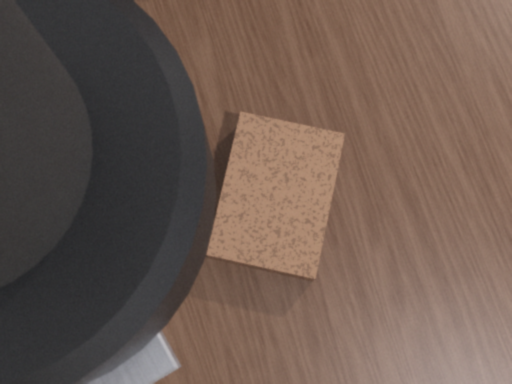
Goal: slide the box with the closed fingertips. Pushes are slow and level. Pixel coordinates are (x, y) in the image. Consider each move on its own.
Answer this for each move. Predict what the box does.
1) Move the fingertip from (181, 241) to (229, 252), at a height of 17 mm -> It slides, and turns counterclockwise by about 15° (seen from above).
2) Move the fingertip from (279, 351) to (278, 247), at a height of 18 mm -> It slides along with almost no turn.
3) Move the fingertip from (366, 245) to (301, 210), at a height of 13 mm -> It slides along with almost no turn.
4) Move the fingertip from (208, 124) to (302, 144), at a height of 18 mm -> It slides, and turns clockwise by about 40° (seen from above).
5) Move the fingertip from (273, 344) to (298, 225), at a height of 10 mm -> It slides, and turns counterclockwise by about 15° (seen from above).
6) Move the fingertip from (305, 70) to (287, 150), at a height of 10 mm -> It slides along with almost no turn.
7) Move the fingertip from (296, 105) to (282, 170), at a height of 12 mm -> It slides along with almost no turn.
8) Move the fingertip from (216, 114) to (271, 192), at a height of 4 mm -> It slides, and turns clockwise by about 15° (seen from above).
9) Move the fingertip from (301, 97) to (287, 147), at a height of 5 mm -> It slides along with almost no turn.
